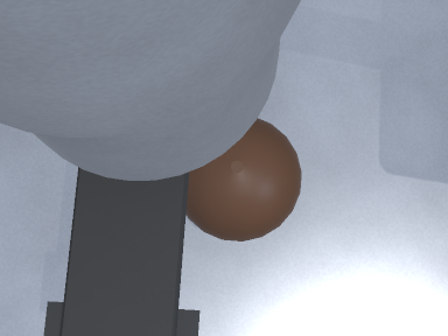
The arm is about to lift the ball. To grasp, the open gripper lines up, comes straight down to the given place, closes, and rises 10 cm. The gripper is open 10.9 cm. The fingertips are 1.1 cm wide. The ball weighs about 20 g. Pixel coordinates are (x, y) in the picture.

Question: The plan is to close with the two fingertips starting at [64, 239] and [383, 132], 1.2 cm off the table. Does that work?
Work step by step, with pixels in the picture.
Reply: Way in: clear.
The fingers overlap it by 2.8 cm from their tips.
Width at the pads: 3.9 cm
Once gripped, the pads press on it head-on.
Weight: about 20 g
Center of mass: [238, 177], 0.0 cm horizontally from the middle of where it's gripped
The pads can hold that.
Answer: Yes
